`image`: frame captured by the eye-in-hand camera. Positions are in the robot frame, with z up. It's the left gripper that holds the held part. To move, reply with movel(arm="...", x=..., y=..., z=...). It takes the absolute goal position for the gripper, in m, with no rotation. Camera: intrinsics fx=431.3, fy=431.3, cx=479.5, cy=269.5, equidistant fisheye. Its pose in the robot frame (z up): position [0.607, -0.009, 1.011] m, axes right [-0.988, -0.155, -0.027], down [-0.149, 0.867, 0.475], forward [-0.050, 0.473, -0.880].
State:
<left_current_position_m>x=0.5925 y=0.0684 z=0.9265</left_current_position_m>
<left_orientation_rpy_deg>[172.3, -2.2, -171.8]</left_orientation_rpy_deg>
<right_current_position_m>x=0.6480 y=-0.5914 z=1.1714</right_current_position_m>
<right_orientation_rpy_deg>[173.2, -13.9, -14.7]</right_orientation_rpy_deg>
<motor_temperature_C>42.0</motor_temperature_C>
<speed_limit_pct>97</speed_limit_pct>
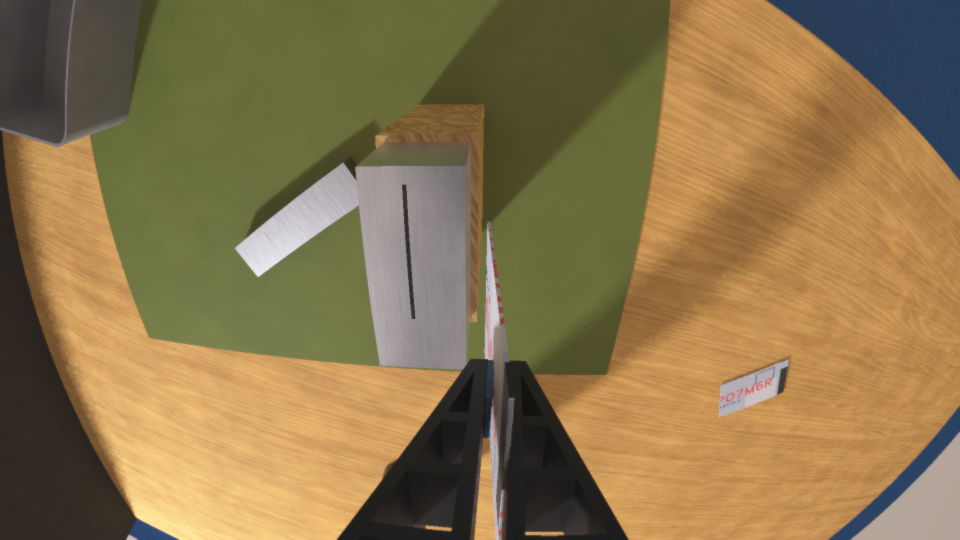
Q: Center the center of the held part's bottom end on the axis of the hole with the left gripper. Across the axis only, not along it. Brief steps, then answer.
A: Now at x=0.5925 y=0.0684 z=0.9265
Move by x=0.0301 y=-0.0072 z=0.0000
x: 0.5925 + 0.0301 = 0.6226
y: 0.0684 - 0.0072 = 0.0612
z: 0.9265 + 0.0000 = 0.9265
Answer: movel(arm="left", x=0.6226, y=0.0612, z=0.9265)

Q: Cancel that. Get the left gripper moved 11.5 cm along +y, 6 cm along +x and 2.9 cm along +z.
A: movel(arm="left", x=0.6525, y=0.1834, z=0.9555)
